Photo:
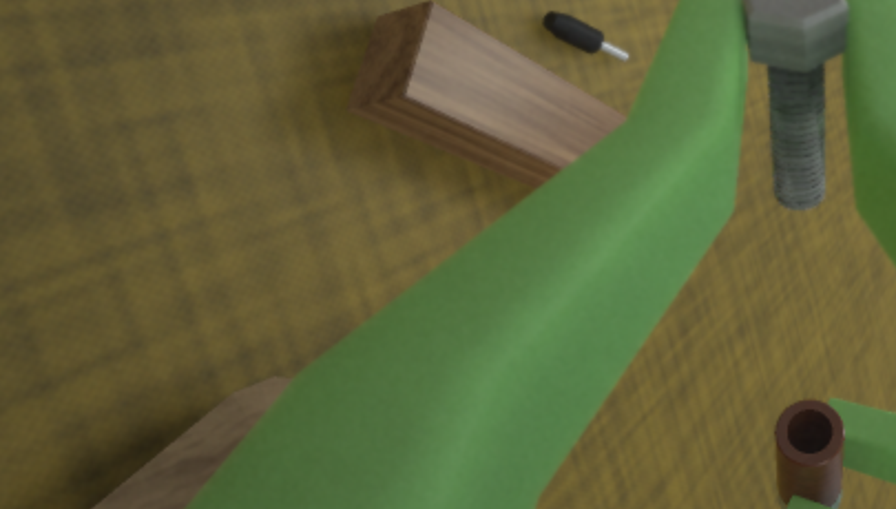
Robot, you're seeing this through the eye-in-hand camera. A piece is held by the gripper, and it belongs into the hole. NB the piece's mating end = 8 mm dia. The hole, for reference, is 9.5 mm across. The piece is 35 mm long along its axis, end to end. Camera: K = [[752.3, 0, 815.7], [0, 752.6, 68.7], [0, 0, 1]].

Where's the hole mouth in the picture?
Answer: (809, 431)
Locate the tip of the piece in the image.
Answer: (799, 193)
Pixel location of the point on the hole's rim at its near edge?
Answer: (809, 453)
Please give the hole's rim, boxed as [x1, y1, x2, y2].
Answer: [786, 409, 832, 453]
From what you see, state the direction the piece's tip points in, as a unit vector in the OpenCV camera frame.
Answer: [0.01, 0.82, 0.58]
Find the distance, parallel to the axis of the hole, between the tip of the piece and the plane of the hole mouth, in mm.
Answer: 69.0 mm
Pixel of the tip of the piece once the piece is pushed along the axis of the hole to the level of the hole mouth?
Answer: (800, 437)
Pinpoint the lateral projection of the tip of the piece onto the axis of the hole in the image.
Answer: (811, 187)
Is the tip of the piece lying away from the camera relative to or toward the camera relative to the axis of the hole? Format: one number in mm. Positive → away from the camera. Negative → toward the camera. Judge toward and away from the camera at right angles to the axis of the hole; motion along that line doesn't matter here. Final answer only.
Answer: -1.3
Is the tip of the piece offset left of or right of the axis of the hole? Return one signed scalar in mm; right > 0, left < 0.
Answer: -1.9
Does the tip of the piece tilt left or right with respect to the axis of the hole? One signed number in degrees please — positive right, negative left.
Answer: 1
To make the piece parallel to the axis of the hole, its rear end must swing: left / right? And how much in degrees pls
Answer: Right, 1°
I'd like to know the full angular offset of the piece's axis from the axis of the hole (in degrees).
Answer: 1°
